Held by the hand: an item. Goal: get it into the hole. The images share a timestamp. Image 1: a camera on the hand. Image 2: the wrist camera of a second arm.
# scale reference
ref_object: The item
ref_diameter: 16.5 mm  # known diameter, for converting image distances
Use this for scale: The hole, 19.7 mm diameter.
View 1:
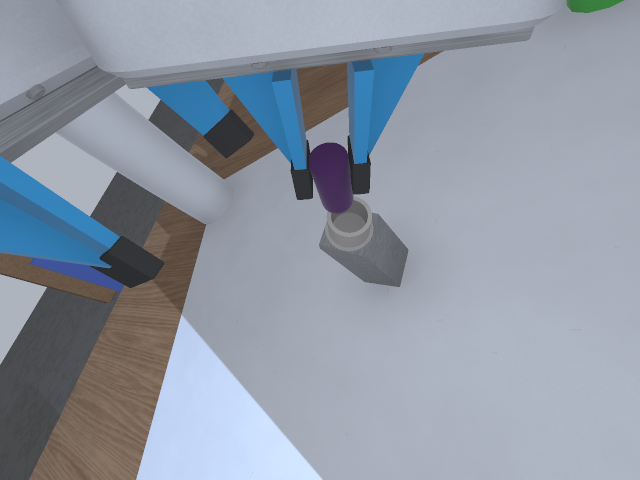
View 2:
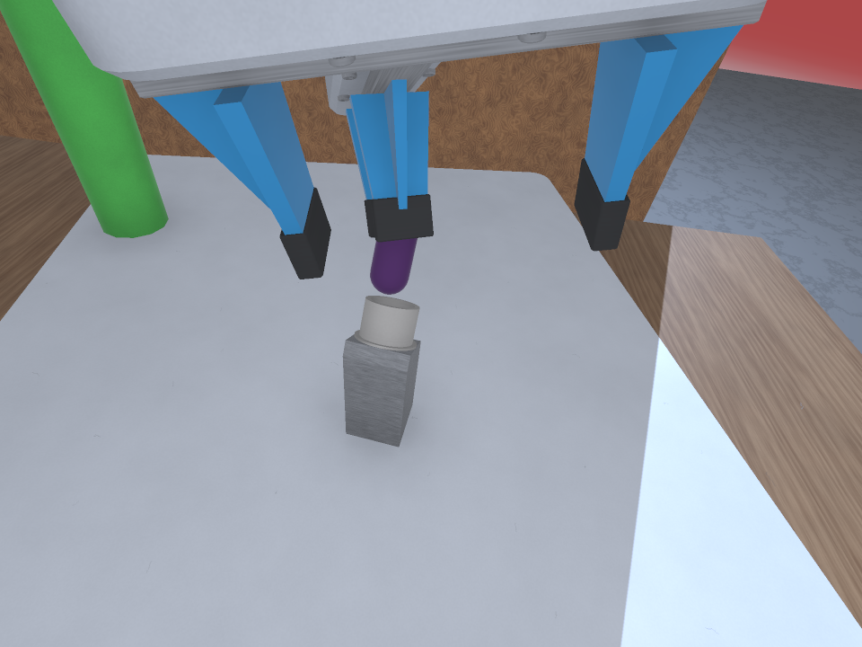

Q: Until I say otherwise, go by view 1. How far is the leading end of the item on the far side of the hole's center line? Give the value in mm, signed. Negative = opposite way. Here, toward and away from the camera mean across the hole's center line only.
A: +4.3

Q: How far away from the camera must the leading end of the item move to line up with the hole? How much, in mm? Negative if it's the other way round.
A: -4.3

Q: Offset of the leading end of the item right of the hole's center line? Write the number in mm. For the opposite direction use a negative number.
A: -5.3
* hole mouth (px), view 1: x=349, y=215
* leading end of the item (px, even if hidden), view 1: x=339, y=205
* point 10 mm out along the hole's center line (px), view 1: x=349, y=207
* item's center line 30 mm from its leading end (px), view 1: x=331, y=172
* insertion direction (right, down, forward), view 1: [0.09, 0.36, 0.93]
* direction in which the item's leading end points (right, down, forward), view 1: [0.17, 0.36, 0.92]
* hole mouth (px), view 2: x=392, y=302
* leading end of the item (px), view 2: x=385, y=293
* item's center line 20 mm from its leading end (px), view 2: x=395, y=247
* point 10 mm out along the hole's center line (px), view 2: x=397, y=280
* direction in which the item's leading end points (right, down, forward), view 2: [-0.23, 0.93, 0.30]
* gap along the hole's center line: 4.2 mm
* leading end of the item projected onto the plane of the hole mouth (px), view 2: x=384, y=303
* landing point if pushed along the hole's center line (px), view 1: x=339, y=208
